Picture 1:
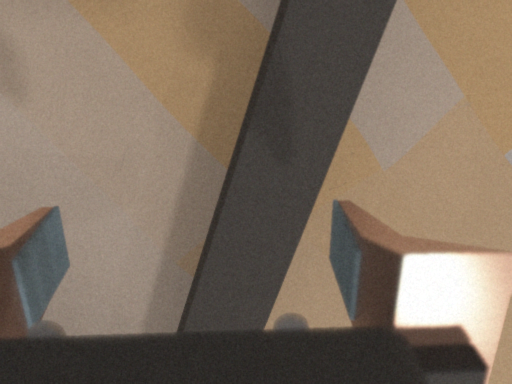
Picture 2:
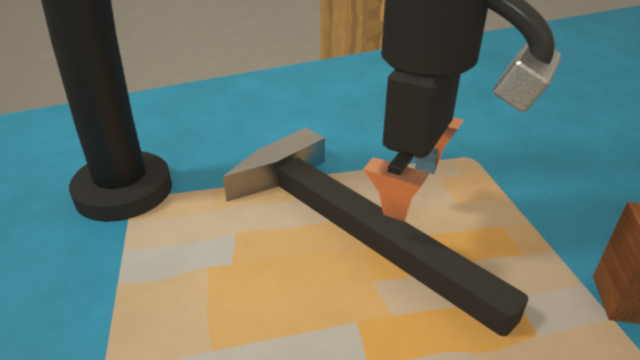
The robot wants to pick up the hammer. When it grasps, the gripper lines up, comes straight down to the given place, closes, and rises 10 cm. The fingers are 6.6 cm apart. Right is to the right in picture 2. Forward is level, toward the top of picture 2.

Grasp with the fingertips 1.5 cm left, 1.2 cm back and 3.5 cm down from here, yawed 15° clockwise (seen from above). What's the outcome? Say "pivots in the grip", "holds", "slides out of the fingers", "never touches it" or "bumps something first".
pivots in the grip
